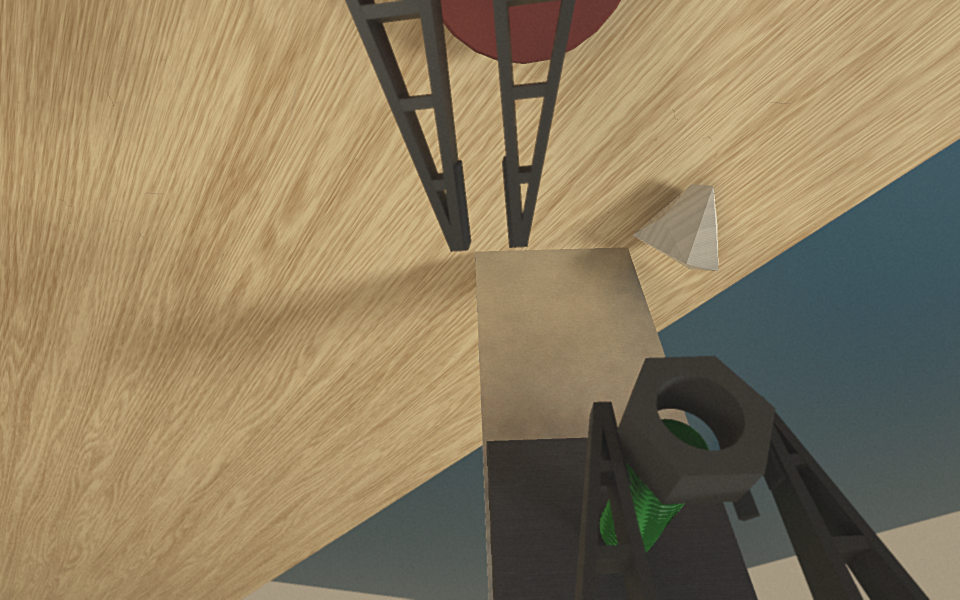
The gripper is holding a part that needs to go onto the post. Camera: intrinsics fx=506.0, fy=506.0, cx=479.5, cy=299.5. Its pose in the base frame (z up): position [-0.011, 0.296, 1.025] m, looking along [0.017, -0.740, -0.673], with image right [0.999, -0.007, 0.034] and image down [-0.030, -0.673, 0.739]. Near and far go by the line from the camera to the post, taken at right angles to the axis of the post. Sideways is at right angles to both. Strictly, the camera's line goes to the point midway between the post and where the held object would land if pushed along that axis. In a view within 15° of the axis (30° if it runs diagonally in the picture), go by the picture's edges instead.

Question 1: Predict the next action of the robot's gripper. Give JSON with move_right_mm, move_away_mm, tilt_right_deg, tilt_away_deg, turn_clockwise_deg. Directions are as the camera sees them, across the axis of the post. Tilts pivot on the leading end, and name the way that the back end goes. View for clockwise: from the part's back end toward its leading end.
{"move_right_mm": -0.2, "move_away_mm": 0.0, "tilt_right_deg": 0, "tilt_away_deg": 0, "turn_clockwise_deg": 0}
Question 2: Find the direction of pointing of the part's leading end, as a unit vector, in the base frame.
[0.00, -1.00, 0.00]
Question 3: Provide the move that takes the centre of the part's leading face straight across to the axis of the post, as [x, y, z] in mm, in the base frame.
[-0.2, 0.0, -0.1]
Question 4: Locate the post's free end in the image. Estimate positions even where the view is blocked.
(675, 449)
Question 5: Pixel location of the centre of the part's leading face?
(679, 443)
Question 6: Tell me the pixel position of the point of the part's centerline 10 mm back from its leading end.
(691, 424)
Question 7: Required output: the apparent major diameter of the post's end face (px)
73
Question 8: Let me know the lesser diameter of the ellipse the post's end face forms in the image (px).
56
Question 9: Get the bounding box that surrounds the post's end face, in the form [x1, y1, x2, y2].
[641, 419, 709, 481]
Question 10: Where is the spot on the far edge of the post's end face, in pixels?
(689, 426)
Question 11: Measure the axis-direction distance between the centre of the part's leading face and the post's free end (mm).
3.9
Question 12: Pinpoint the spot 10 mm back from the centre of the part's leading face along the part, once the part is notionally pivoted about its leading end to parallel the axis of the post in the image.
(691, 424)
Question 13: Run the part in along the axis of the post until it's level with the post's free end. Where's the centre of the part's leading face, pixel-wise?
(675, 449)
